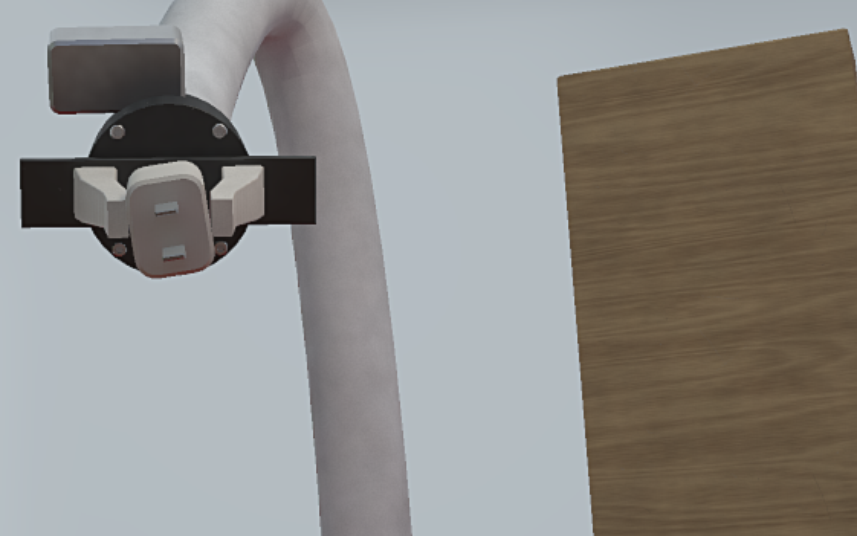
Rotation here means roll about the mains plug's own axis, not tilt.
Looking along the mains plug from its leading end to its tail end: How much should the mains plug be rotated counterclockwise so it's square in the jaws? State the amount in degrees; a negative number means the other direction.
-9
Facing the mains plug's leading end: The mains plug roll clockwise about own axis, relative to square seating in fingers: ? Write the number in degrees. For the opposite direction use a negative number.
-9
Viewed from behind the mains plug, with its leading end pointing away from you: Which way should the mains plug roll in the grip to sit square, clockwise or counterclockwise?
Counterclockwise
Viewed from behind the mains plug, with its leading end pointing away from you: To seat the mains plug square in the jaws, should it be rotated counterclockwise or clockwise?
Counterclockwise
